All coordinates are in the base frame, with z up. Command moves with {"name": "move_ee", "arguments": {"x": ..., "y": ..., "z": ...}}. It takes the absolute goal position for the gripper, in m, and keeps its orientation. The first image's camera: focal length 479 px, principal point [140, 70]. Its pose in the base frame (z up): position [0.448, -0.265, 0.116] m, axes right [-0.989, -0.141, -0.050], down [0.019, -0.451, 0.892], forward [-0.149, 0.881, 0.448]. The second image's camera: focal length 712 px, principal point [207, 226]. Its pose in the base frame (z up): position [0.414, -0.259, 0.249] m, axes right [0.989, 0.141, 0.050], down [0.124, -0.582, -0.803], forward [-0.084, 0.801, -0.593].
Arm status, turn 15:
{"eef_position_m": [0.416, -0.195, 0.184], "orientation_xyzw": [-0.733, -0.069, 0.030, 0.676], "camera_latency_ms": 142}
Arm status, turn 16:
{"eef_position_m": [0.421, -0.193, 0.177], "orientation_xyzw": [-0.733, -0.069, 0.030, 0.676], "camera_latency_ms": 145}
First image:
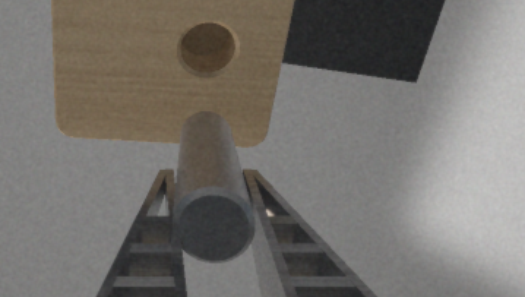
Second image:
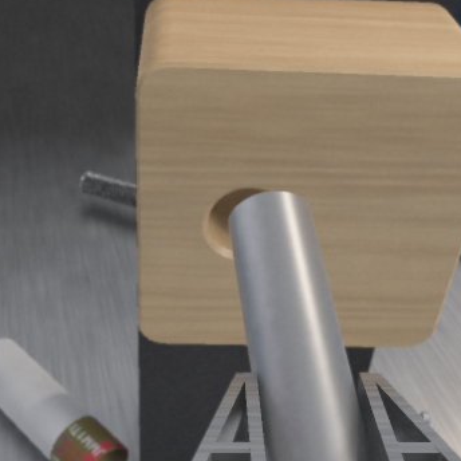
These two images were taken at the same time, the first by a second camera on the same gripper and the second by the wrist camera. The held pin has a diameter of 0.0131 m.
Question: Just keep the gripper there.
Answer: {"name": "move_ee", "arguments": {"x": 0.421, "y": -0.193, "z": 0.177}}

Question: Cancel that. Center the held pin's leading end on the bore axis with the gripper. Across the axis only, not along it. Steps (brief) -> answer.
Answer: Now at [0.421, -0.193, 0.177]
Move by [-0.001, 0.000, -0.016]
x: 0.421 - 0.001 = 0.420
y: -0.193 + 0.000 = -0.193
z: 0.177 - 0.016 = 0.161
=> {"name": "move_ee", "arguments": {"x": 0.420, "y": -0.193, "z": 0.161}}

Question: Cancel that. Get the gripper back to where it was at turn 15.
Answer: {"name": "move_ee", "arguments": {"x": 0.416, "y": -0.195, "z": 0.184}}
